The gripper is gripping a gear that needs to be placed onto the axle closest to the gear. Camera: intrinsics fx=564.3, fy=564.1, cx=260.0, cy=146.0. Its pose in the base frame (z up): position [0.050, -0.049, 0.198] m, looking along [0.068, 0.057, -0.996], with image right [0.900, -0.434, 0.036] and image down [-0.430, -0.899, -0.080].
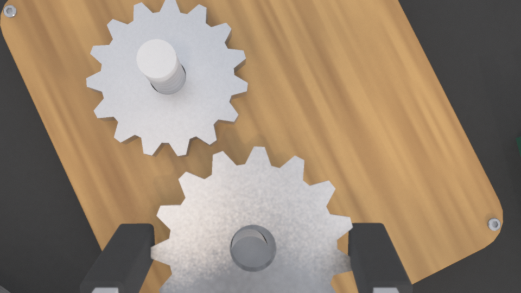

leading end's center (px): (253, 245)
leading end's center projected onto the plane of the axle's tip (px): (252, 244)
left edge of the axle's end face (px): (230, 256)
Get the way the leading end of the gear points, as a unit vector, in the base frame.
[0.02, -0.01, -1.00]
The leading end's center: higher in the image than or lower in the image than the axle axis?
higher
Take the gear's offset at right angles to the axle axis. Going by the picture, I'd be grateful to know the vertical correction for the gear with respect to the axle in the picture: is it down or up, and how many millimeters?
Down, 3.2 mm
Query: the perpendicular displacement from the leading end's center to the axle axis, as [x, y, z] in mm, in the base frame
[-2.0, -2.6, 0.0]
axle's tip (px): (250, 256)
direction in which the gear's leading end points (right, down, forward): [-0.01, 0.08, 1.00]
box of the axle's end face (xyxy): [230, 236, 270, 277]
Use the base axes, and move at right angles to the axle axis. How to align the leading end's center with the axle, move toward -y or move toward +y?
-y
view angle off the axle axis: 7°
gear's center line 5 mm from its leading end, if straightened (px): (253, 246)
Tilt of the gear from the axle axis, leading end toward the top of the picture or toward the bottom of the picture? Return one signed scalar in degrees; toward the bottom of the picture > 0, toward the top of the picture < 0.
0
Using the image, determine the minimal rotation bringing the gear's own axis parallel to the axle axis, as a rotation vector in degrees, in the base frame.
[0, 1, 0]
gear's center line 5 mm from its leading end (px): (253, 246)
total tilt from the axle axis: 1°
